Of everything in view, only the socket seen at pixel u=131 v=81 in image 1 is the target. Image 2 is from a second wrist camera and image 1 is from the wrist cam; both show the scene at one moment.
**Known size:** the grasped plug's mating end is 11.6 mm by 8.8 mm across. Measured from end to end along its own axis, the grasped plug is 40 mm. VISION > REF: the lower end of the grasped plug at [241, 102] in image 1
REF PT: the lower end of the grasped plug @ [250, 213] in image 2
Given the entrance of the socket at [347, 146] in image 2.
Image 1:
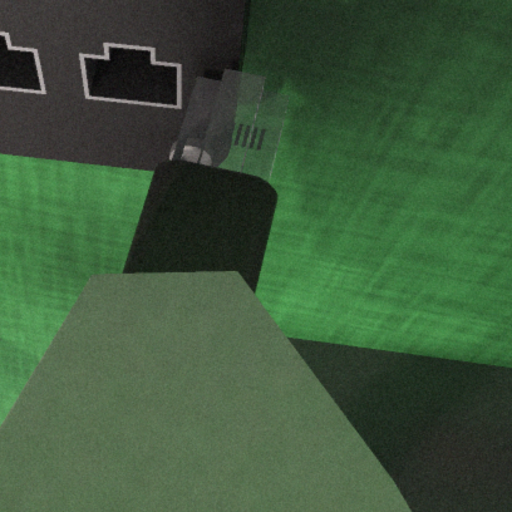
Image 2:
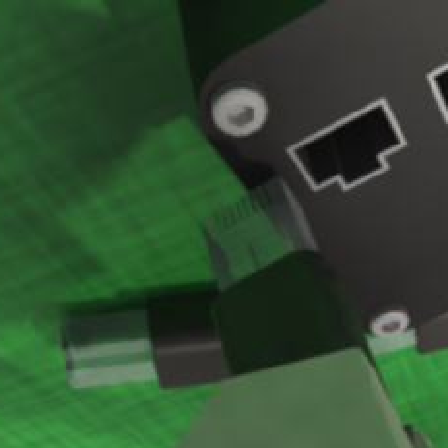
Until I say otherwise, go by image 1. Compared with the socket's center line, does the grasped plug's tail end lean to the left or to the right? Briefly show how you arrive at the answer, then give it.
Tip at [241, 102]
20 mm back along its center line: [205, 232]
If it were straight, that would be at [221, 235]
The difference has a component of 16.6 px to the left
At about 8.51 px/mm, that's 16.6 / 8.51 = 2.0 mm
Its tail end leans asin(2.0 / 20) = 6° that way, so its tip points to the right
Answer: left
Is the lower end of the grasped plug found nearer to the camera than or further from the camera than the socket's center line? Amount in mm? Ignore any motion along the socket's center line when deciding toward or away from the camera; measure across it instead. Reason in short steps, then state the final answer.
Image 1: tip at [241, 102], socket at [131, 81]
Image 2: tip at [250, 213], socket at [347, 146]
Let g be the gap along the axis, d the offset away from image 1's camera, and s the offset to the right in image 1
s ≈ 14.3 mm
In image 1 it looks -0.8 mm out along the axis: 0.74 g + 0.67 d - 0.06 s = -0.8
In image 2 it looks 3.9 mm out along the axis: 0.67 g - 0.74 d + 0.05 s = 3.9
Solving: g = 2.2 mm, d = -2.3 mm
Answer: 2.3 mm nearer
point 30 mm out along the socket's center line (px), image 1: [88, 280]
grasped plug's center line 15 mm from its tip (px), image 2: [280, 299]
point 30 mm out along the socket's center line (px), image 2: [404, 340]
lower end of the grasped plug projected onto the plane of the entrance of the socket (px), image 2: [248, 201]
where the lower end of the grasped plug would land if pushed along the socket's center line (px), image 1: [242, 90]
